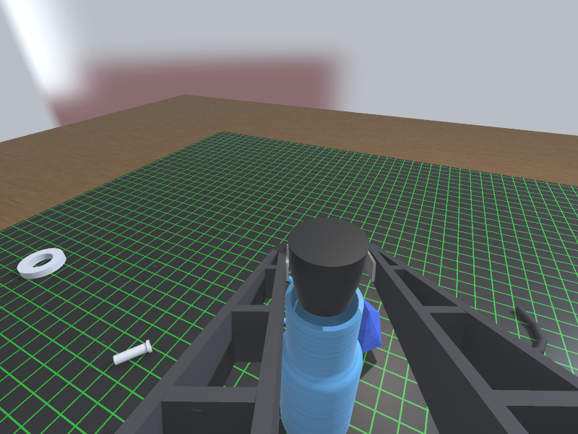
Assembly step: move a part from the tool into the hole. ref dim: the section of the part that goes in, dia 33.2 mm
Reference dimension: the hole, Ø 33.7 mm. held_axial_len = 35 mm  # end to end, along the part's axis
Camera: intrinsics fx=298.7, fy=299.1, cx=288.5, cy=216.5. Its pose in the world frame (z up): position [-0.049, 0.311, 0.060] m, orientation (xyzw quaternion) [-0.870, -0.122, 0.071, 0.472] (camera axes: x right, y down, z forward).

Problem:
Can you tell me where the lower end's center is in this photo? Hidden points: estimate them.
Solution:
(323, 294)
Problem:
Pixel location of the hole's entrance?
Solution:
(324, 297)
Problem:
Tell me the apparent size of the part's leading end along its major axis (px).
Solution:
54
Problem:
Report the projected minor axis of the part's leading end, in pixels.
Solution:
41
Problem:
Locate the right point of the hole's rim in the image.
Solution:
(358, 301)
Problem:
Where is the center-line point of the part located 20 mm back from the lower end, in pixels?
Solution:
(326, 264)
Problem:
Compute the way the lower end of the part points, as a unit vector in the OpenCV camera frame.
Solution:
[0.01, 0.84, 0.54]
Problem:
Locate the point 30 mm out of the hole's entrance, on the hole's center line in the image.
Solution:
(327, 250)
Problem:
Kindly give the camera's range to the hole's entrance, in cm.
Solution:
15.4 cm
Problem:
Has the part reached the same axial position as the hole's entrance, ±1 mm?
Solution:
Yes
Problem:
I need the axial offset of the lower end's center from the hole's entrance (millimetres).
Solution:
0.1
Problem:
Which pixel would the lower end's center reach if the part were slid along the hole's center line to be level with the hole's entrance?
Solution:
(323, 294)
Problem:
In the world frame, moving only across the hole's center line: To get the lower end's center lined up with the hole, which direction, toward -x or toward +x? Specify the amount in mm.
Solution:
0.5 mm +x
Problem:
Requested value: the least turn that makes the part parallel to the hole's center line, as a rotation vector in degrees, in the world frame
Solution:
[0, 0, 0]
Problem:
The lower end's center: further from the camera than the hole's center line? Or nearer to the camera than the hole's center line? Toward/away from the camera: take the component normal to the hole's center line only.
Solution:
Further
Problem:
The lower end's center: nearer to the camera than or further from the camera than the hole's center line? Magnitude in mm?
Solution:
1.8 mm further
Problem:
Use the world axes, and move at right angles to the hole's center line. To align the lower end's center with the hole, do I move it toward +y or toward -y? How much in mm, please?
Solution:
1.8 mm -y
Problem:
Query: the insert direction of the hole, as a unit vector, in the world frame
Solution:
[0.00, 0.00, -1.00]
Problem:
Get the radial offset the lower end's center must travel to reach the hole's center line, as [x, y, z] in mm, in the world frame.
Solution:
[0.5, -1.8, 0.0]
